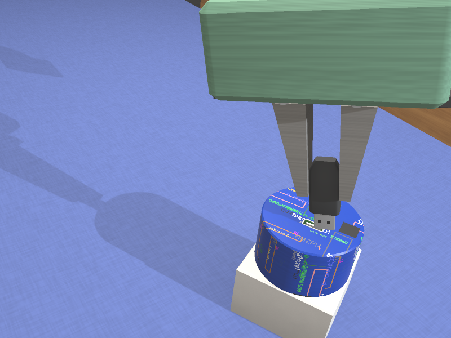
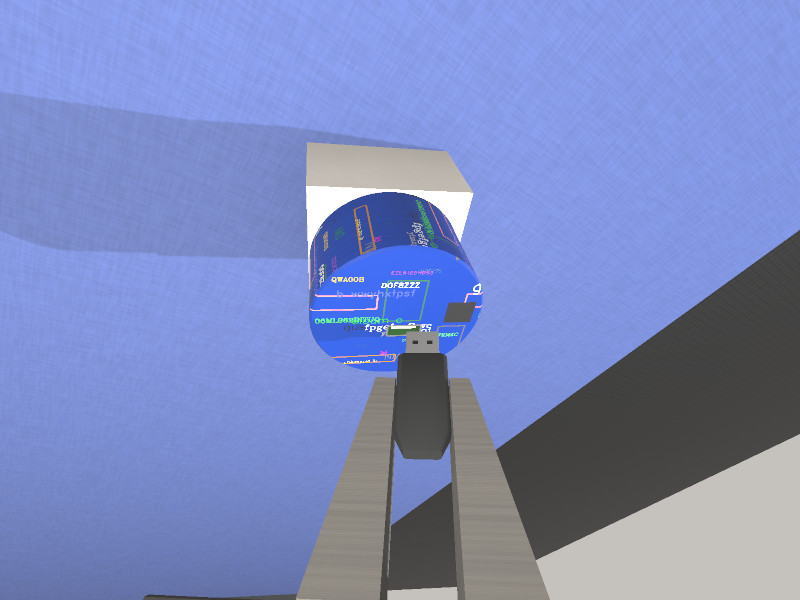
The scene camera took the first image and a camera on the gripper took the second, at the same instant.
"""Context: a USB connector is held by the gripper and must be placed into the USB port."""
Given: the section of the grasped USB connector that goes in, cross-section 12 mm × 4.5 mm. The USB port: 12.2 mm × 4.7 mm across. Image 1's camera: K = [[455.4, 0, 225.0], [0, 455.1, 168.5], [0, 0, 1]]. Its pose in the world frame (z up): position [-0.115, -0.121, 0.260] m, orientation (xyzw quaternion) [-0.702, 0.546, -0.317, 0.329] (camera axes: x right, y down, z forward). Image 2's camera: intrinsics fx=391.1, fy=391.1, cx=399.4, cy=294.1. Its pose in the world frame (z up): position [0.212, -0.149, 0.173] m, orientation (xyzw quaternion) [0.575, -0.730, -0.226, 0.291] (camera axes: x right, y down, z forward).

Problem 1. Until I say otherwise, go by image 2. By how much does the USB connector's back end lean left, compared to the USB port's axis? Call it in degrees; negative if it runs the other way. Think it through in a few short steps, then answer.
Tip at (422, 335)
30 mm back along its center line: (422, 403)
If it were straight, that would be at (441, 403)
The difference has a component of 18.5 px left
At about 3.1 px/mm, that's 18.5 / 3.1 = 6.0 mm
Its back end leans asin(6.0 / 30) = 12° that way, so its tip points right
So: +12

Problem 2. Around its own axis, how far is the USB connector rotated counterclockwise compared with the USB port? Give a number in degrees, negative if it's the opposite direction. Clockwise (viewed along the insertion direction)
+10

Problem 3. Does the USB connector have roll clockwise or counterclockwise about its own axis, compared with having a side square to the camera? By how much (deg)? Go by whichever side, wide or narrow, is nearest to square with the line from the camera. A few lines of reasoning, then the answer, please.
Across its tip, its midline runs from (406, 334) to (438, 335)
Square to the camera, that would run from (406, 334) to (438, 335)
So it's rolled about 0°
So: 0 deg

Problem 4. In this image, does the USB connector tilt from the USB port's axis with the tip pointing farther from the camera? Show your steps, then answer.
If it were straight, the USB connector would be seen about 50° from end-on
It's seen about 47° from end-on
Its back end leans 50 - 47 = 3° closer to the camera, so its tip points farther from the camera
So: yes

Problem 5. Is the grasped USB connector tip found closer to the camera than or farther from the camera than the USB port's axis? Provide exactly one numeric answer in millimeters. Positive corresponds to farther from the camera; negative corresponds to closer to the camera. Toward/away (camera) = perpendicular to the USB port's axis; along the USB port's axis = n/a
+2.6
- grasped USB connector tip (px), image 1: (324, 227)
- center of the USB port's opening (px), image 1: (313, 225)
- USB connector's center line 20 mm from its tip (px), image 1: (325, 199)
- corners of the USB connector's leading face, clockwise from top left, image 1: (315, 223), (335, 226), (334, 230), (314, 228)
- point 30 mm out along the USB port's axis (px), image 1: (323, 186)
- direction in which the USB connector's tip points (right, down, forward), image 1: [0.10, 0.86, 0.50]
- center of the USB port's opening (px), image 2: (403, 330)
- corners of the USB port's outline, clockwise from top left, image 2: (388, 326), (420, 325), (418, 334), (387, 335)
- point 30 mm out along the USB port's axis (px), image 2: (419, 398)
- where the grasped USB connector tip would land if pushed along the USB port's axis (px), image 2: (421, 330)
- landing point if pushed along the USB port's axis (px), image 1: (323, 230)

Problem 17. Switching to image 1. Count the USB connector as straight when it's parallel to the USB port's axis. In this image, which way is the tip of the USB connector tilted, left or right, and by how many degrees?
Right, 12 degrees

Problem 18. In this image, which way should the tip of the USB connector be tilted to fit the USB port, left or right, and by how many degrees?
Left, 12 degrees
